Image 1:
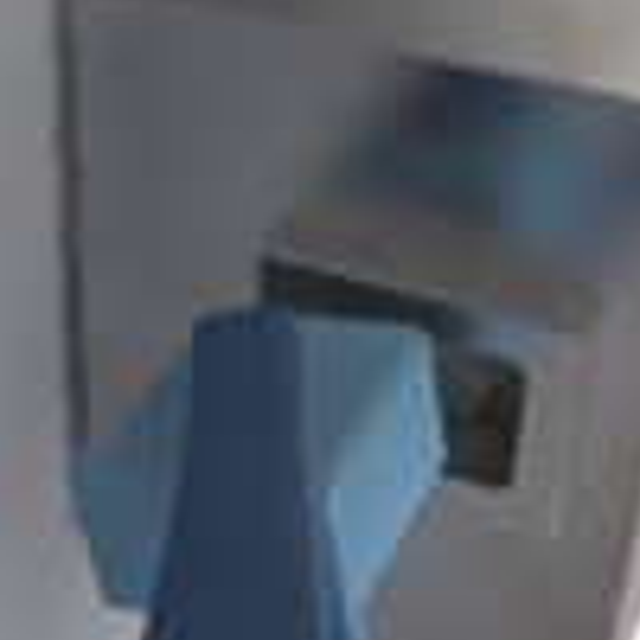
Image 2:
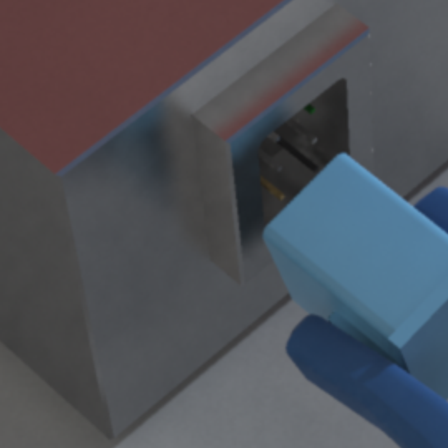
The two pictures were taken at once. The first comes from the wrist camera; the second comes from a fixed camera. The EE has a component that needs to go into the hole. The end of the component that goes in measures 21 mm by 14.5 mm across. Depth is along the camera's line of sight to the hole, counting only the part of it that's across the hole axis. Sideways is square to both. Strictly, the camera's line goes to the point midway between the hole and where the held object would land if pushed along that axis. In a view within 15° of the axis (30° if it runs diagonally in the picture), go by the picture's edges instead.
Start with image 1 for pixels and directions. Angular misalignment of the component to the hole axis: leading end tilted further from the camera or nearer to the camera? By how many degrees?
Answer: 0 degrees

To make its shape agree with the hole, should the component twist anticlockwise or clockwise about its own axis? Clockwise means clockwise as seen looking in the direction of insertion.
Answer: Clockwise

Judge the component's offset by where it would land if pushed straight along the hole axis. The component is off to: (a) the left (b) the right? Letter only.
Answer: a

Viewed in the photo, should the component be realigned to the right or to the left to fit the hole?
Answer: Right
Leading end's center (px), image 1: [325, 385]
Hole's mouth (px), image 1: [406, 400]
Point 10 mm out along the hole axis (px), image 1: [365, 466]
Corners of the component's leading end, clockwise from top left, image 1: [203, 305], [427, 325], [447, 464], [232, 439]
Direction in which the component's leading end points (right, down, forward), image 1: [0.43, -0.45, 0.78]
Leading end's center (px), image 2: [317, 227]
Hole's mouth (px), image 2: [305, 161]
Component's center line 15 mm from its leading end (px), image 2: [403, 297]
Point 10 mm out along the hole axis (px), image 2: [363, 207]
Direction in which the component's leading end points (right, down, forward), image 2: [-0.73, -0.57, 0.39]
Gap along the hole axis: 5 mm
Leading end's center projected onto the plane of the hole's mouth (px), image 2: [289, 205]
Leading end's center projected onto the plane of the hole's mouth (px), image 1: [346, 354]
